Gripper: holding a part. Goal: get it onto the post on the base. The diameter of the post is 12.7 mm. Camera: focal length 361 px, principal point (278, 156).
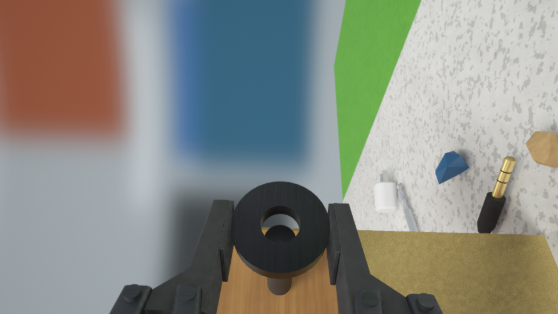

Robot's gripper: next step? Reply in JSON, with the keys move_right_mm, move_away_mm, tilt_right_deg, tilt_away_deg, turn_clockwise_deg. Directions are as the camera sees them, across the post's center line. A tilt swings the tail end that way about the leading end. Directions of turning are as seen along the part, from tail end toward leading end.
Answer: {"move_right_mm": -0.1, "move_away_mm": 0.0, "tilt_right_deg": 0, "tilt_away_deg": 0, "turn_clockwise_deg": 0}

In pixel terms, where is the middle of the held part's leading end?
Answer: (280, 231)

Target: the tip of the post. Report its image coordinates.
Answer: (280, 239)

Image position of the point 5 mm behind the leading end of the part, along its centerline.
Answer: (280, 225)

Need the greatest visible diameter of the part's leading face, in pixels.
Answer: 95 px

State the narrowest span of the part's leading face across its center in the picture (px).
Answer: 88 px

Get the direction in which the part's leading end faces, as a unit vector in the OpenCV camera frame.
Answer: [0.00, 0.58, 0.82]

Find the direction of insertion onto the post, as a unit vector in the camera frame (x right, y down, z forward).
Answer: [0.00, 0.58, 0.82]

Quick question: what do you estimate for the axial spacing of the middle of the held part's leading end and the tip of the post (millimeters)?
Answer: 8 mm

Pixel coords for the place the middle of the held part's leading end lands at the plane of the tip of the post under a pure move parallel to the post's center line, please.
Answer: (280, 239)

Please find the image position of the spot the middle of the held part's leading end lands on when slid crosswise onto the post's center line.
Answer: (280, 231)
